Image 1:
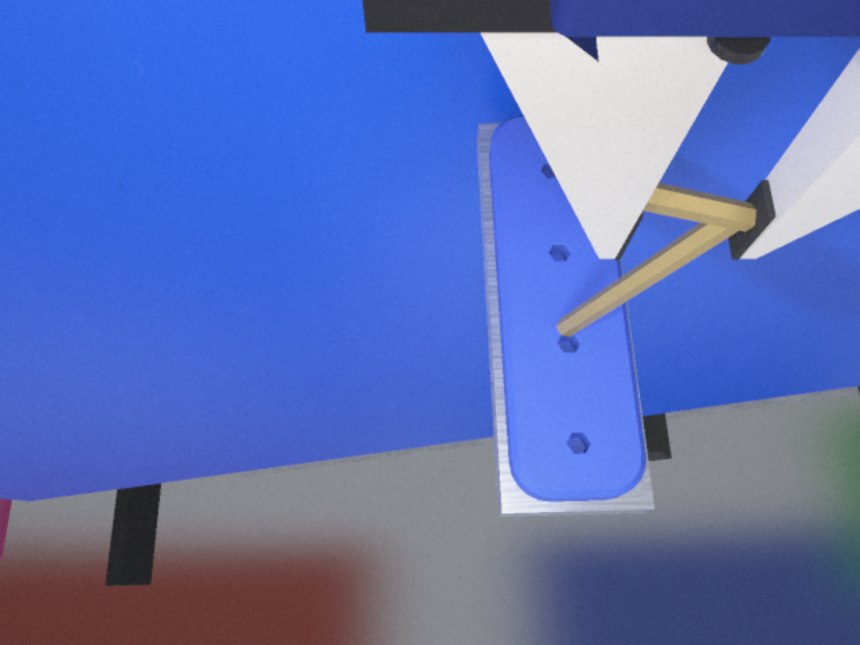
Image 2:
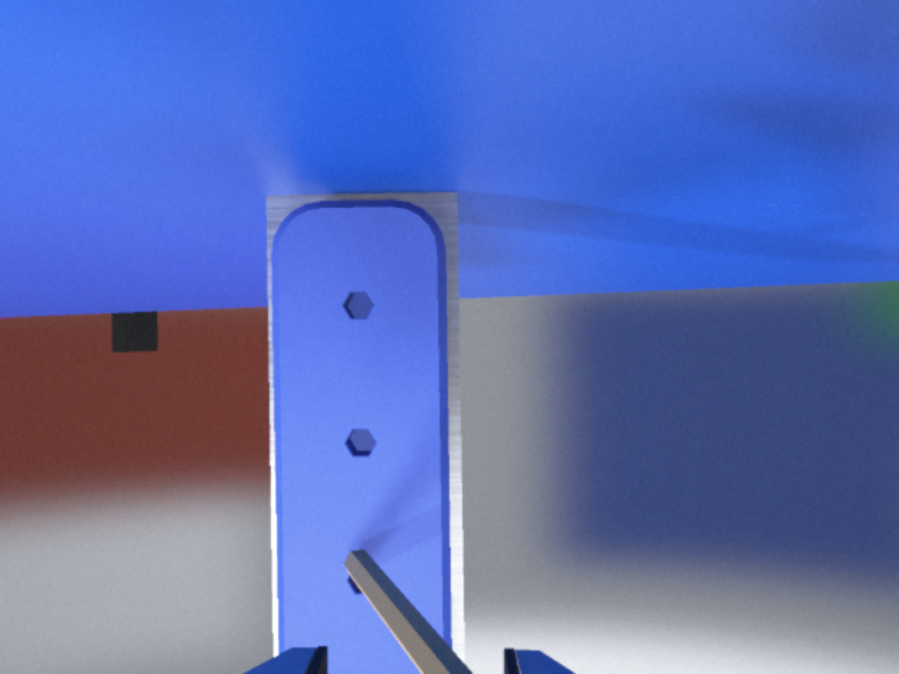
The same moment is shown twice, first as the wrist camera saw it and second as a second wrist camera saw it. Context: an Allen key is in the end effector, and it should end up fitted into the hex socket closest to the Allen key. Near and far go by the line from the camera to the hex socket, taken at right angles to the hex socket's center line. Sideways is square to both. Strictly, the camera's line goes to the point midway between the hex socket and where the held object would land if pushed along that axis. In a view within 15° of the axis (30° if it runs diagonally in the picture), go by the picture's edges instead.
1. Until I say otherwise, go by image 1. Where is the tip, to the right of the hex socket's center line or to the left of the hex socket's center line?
left
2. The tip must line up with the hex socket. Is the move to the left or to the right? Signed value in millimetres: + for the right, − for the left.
2.5
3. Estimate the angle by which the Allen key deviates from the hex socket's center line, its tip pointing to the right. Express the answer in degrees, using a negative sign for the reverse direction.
-17.0
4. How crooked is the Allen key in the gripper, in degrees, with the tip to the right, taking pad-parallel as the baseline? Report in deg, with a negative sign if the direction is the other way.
-20.0
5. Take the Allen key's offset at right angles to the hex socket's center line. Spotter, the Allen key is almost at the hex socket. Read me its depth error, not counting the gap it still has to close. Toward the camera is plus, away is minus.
-2.4 mm
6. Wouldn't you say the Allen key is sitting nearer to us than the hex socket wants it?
No
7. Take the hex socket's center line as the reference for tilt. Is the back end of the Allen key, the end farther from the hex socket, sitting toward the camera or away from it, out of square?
Away from it
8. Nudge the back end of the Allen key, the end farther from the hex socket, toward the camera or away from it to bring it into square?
Toward the camera
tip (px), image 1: x=564, y=328
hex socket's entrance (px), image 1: x=569, y=342
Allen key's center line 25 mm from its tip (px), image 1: x=627, y=286
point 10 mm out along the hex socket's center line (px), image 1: x=577, y=327
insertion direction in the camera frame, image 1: [0.00, 0.35, 0.94]
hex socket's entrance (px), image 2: x=363, y=580
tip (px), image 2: x=356, y=561
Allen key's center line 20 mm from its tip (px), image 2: x=388, y=601
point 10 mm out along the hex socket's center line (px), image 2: x=355, y=601
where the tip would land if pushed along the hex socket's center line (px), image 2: x=357, y=560
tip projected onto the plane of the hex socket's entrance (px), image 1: x=563, y=329
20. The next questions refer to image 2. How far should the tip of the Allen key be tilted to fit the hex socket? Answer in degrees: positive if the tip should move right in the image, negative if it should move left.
+18.6°
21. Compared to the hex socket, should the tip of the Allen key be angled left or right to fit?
Right.
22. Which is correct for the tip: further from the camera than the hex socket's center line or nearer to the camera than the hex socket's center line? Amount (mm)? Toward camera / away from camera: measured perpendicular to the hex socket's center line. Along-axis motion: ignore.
nearer, 2.8 mm
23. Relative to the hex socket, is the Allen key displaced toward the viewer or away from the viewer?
Toward the viewer
